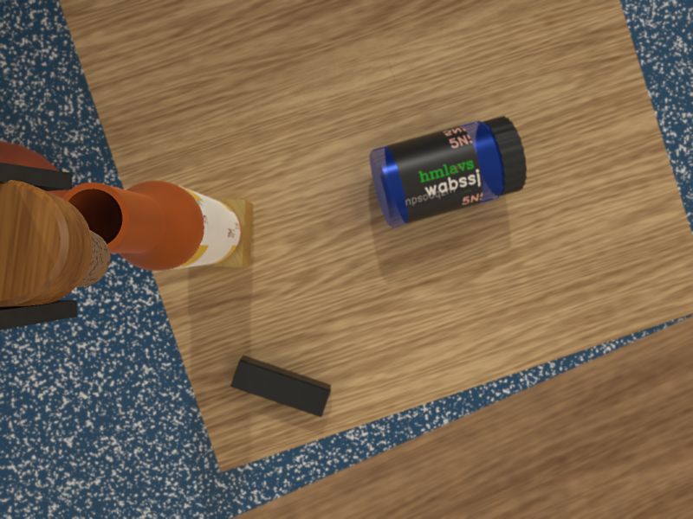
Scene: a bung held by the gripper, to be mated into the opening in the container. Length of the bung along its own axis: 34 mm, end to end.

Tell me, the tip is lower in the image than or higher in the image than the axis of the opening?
Lower
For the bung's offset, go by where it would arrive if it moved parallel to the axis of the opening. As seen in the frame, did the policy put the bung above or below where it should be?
Below
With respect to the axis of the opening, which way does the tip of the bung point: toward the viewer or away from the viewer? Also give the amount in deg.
1.9° away
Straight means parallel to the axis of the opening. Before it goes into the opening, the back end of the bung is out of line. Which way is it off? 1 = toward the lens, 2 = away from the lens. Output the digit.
1
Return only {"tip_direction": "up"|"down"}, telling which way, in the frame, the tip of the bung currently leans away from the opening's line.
{"tip_direction": "down"}
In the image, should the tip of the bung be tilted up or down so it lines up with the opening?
up
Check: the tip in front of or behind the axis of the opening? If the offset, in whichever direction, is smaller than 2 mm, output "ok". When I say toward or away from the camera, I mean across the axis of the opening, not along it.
In front
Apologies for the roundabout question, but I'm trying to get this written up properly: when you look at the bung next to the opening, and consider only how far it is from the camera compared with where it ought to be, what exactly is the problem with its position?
It's too close to the camera
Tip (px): (81, 258)
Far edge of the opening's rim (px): (62, 217)
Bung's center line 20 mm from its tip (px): (39, 249)
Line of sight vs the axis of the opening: 23.1°
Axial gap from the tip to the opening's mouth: 23 mm
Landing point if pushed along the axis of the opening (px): (119, 256)
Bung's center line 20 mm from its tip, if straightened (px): (35, 260)
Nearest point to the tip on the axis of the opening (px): (50, 213)
